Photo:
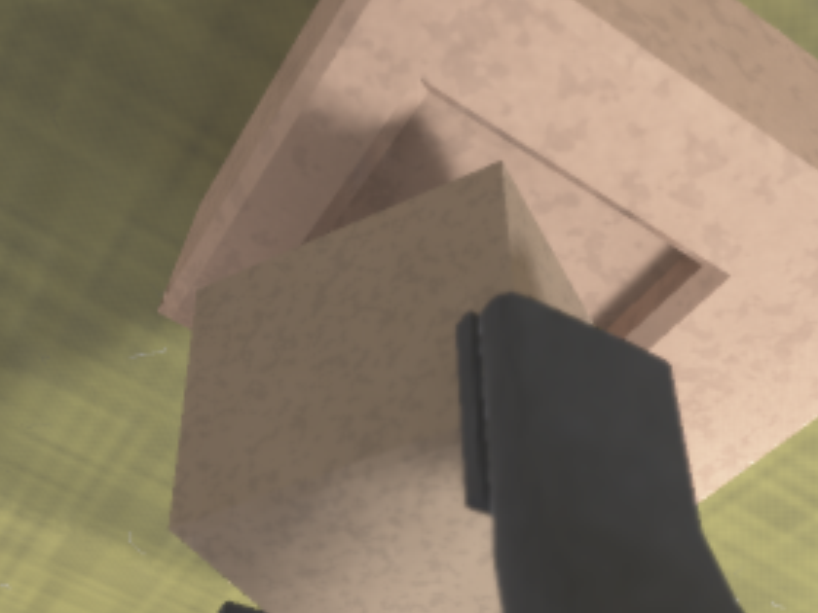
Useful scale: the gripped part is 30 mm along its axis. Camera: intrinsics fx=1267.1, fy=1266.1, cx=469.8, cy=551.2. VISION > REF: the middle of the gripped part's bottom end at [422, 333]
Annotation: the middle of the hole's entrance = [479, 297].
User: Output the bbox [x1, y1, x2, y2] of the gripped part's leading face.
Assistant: [209, 164, 616, 464]
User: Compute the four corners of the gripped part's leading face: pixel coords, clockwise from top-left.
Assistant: [209, 286], [496, 164], [616, 375], [366, 464]
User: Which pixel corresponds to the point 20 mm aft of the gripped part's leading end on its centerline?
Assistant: [427, 486]
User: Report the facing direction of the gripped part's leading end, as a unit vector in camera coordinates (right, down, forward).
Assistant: [-0.04, -0.81, 0.58]
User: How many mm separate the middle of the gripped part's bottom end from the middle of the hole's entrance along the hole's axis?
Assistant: 7.9 mm
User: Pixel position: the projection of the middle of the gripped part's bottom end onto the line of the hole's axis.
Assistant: [470, 349]
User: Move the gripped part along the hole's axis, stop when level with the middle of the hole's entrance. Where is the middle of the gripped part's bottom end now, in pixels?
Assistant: [434, 281]
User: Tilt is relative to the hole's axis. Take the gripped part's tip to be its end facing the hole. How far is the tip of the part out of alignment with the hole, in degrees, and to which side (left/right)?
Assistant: 10 degrees, left
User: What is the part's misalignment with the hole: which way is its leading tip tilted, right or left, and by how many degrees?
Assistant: Left, 10 degrees
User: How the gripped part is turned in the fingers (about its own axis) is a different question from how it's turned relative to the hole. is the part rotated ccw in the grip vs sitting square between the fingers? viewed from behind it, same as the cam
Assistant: no
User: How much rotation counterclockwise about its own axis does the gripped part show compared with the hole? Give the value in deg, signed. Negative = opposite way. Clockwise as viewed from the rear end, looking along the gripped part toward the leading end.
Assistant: -32
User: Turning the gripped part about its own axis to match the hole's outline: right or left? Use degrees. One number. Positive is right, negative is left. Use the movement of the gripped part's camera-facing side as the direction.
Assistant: -32
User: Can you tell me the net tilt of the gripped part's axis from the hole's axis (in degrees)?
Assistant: 10
